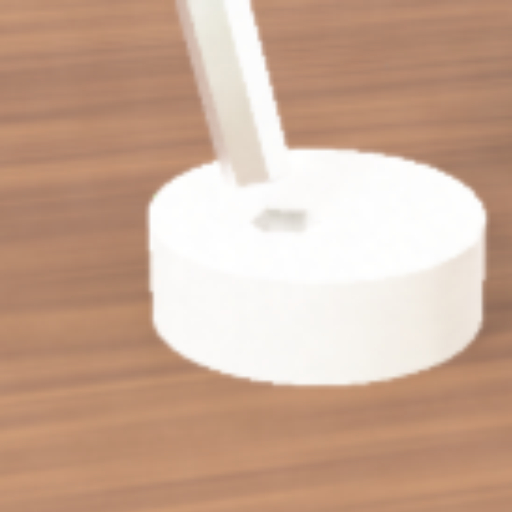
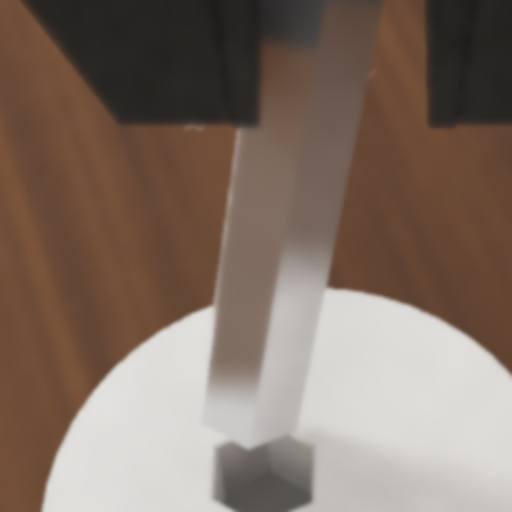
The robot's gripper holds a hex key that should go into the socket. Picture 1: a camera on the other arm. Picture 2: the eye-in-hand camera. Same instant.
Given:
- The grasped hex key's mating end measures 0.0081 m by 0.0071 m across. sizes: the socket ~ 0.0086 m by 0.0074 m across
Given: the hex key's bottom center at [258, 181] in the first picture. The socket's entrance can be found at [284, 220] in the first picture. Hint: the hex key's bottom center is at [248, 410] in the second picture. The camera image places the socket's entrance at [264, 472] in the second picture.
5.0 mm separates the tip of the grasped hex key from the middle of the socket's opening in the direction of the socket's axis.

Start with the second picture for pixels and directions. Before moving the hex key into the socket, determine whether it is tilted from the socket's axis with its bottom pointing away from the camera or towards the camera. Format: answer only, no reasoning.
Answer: Towards
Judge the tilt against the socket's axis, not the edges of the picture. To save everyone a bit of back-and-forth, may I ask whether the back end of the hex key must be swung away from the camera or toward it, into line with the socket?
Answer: Toward
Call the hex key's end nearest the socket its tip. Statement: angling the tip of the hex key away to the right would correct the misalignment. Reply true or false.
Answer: true
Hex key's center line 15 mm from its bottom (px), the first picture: [224, 51]
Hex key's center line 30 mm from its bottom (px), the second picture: [301, 97]
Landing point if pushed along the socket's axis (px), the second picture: [252, 438]
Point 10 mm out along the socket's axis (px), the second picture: [258, 416]
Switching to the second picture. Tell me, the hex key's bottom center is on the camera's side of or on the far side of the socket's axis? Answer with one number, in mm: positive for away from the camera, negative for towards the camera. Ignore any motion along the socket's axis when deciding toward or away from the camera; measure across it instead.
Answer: +3
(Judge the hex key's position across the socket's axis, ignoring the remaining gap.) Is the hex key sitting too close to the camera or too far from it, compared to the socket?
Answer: Too far
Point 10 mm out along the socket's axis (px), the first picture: [283, 137]
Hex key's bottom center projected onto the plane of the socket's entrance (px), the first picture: [259, 222]
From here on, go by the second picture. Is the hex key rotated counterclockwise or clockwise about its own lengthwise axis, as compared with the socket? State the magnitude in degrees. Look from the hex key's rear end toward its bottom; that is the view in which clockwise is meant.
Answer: Counterclockwise, 1°
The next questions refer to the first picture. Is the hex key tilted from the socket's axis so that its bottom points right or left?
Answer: Right
